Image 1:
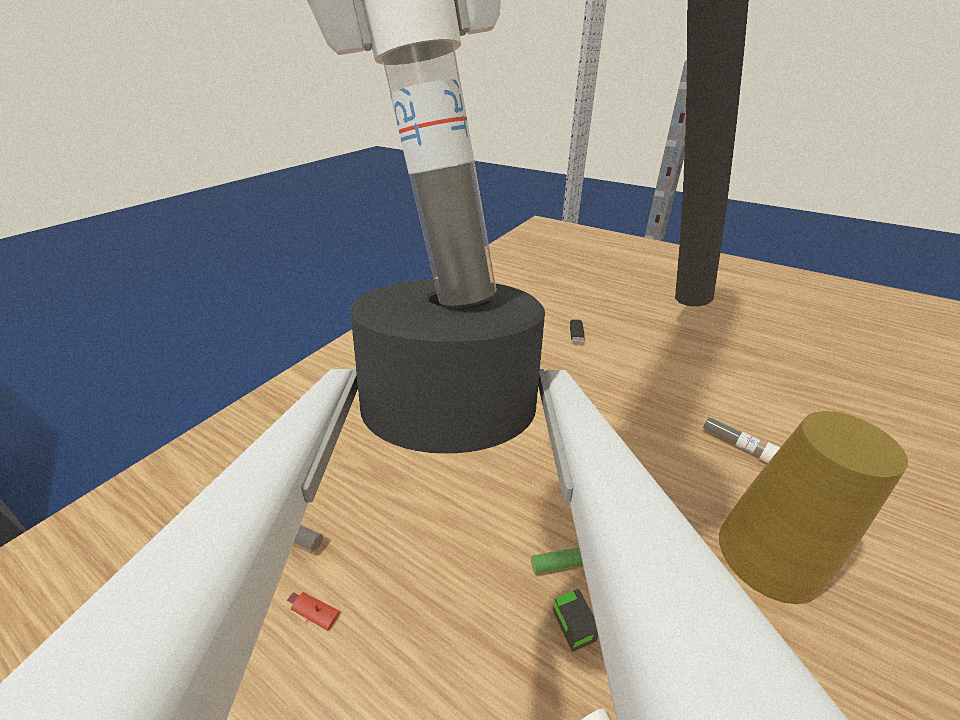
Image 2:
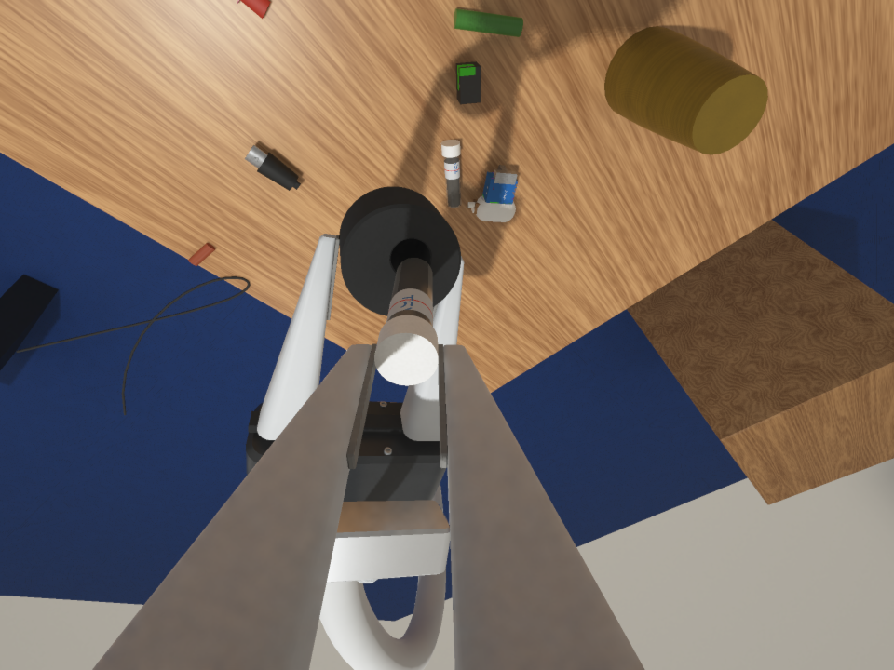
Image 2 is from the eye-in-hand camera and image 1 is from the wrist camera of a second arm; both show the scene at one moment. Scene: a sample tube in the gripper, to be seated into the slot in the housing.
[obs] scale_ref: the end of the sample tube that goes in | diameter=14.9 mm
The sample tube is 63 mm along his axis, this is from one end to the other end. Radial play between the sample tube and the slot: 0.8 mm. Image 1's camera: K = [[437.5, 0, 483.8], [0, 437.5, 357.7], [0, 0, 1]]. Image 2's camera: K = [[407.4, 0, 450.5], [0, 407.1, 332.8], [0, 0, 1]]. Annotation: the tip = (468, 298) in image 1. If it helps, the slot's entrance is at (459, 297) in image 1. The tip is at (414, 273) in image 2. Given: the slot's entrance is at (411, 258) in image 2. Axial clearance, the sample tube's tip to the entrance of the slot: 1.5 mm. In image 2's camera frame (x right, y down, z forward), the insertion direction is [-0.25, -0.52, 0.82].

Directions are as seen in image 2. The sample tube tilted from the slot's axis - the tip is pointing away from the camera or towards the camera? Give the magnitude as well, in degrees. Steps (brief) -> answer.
Tip at (414, 273)
50 mm back along its center line: (408, 336)
If it were straight, that would be at (442, 338)
The difference has a component of 13.3 px towards the camera
At about 2.65 px/mm, that's 13.3 / 2.65 = 5.0 mm
Its back end leans asin(5.0 / 50) = 6° that way, so its tip points away from the camera
=> 6° away

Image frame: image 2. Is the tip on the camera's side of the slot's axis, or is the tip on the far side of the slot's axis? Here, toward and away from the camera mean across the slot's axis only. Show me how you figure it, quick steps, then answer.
Image 2: tip at (414, 273), slot at (411, 258)
Image 1: tip at (468, 298), slot at (459, 297)
Let g be the gap along the axis, d the offset away from image 2's camera, and s the offset to the right in image 2
s ≈ -1.2 mm
In image 2 it looks 6.2 mm out along the axis: 0.4 g + 0.92 d + 0.01 s = 6.2
In image 1 it looks -0.2 mm out along the axis: 0.96 g - 0.24 d + 0.15 s = -0.2
Solving: g = 1.5 mm, d = 6.1 mm
=> Far side

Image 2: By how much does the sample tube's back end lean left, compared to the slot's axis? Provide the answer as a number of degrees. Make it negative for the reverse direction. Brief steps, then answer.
Tip at (414, 273)
50 mm back along its center line: (408, 336)
If it were straight, that would be at (442, 338)
The difference has a component of 29.4 px left
At about 3.22 px/mm, that's 29.4 / 3.22 = 9.1 mm
Its back end leans asin(9.1 / 50) = 10° that way, so its tip points right
=> 10

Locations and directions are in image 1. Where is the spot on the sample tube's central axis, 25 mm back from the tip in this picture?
(447, 195)

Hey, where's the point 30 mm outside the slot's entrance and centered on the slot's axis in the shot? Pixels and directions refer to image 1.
(460, 176)

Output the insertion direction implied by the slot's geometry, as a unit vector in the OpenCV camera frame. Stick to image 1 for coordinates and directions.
[-0.03, 0.91, 0.41]

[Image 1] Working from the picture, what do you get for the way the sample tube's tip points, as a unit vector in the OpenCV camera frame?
[0.18, 0.89, 0.42]

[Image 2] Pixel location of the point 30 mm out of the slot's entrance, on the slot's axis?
(425, 291)

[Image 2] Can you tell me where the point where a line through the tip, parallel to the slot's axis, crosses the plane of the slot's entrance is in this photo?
(414, 272)

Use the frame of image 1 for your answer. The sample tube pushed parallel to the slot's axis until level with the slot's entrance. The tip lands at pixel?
(468, 304)

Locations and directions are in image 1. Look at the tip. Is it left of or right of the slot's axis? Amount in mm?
2.3 mm right
